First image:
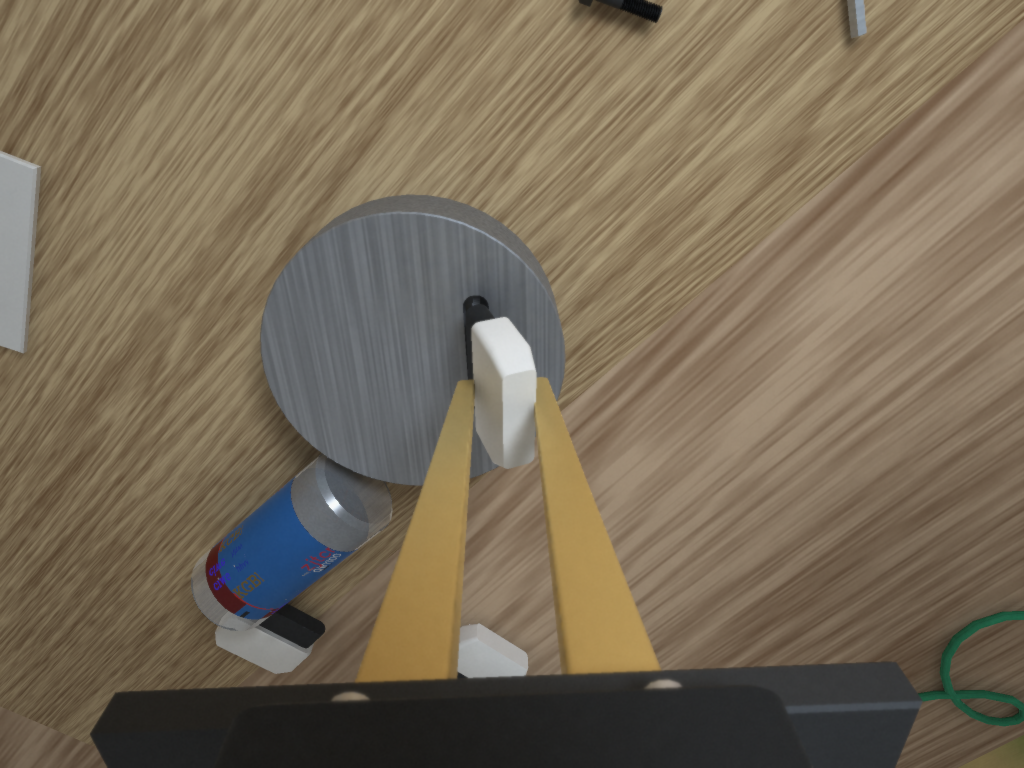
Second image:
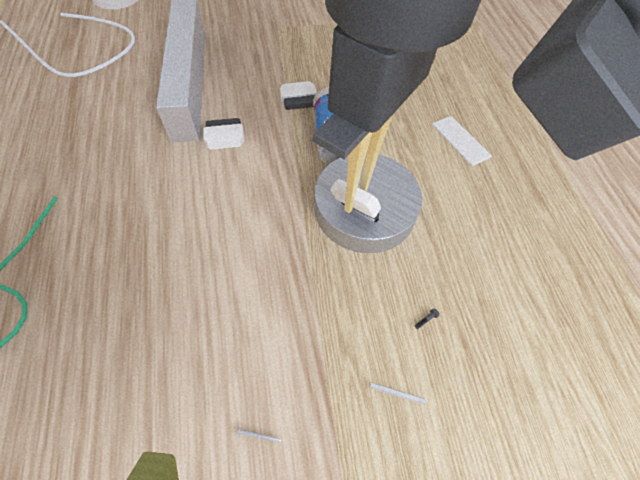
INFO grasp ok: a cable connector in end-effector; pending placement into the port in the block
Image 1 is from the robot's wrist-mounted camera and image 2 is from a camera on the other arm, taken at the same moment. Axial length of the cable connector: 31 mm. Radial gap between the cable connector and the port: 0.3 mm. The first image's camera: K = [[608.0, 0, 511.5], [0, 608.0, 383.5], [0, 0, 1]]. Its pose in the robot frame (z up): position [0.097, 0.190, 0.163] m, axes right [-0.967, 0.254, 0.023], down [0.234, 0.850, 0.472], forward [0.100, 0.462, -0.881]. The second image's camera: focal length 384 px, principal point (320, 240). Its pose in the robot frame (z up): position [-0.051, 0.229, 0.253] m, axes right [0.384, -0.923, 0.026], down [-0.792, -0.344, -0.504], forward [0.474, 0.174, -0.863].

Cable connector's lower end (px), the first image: (478, 356)
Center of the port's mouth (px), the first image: (478, 352)
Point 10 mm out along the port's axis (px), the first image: (477, 367)
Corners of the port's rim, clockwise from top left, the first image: (462, 296), (488, 295), (493, 402), (469, 403)
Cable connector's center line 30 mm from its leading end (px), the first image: (518, 420)
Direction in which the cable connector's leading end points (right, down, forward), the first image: [-0.37, -0.55, 0.75]
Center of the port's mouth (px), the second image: (359, 210)
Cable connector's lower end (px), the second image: (360, 207)
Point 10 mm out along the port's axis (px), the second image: (361, 202)
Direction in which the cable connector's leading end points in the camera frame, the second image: [0.29, 0.30, 0.91]
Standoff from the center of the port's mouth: 0.0032 m
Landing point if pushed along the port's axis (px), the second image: (359, 210)
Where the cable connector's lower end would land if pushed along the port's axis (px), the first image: (478, 351)

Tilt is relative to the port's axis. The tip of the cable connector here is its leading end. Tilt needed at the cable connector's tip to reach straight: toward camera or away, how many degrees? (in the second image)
Toward, 15°

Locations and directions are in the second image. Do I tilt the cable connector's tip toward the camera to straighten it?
Yes.

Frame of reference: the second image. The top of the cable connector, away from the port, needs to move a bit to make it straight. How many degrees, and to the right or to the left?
15° to the right

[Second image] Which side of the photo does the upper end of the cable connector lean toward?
The left.

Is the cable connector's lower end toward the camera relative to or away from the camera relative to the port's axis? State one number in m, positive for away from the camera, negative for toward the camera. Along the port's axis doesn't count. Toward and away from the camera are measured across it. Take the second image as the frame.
-0.0001
